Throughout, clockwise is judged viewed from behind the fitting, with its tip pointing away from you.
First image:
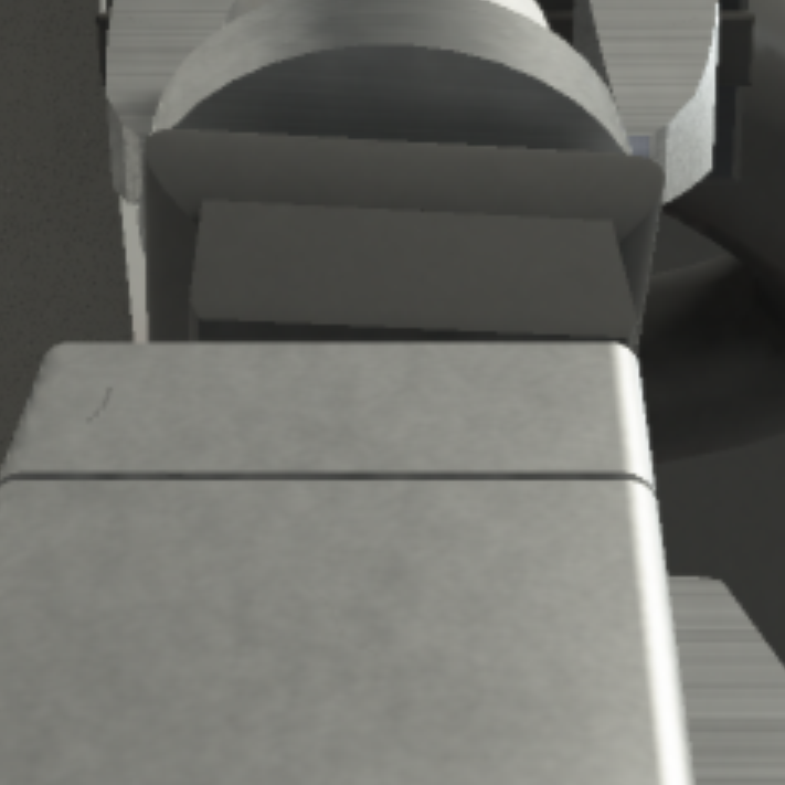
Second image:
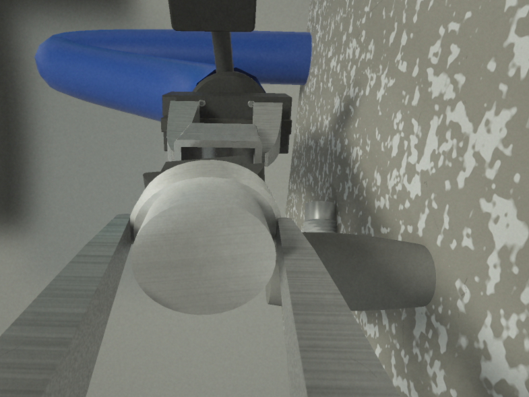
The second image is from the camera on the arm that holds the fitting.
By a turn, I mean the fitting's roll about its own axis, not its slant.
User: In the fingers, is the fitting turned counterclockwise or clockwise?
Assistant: Counterclockwise
